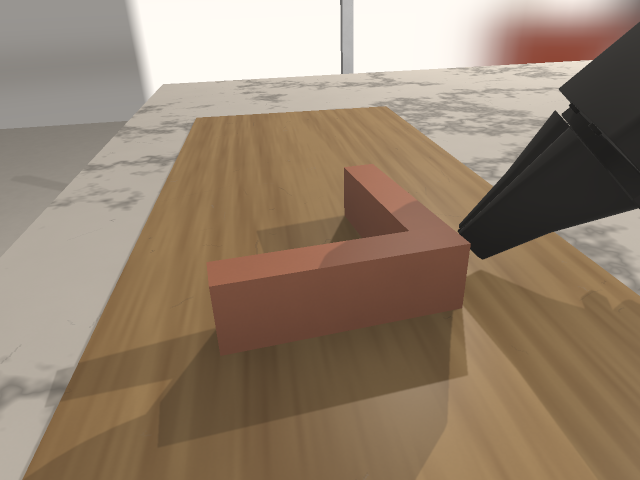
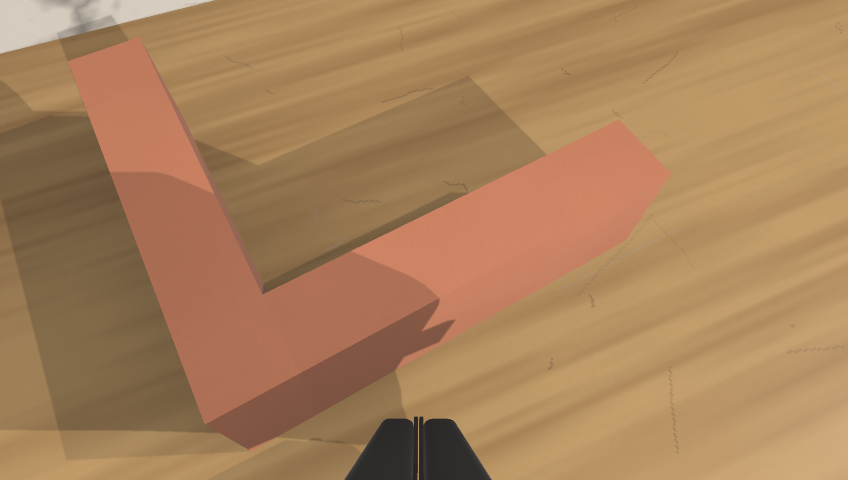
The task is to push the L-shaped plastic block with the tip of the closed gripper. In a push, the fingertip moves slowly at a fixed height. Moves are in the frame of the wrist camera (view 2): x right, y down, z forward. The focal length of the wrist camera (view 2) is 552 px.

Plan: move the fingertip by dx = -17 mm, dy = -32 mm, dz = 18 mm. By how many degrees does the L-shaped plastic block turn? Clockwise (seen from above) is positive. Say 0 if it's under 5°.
0

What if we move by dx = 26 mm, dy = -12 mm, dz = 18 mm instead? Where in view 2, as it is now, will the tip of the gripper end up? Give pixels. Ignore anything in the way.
(541, 363)
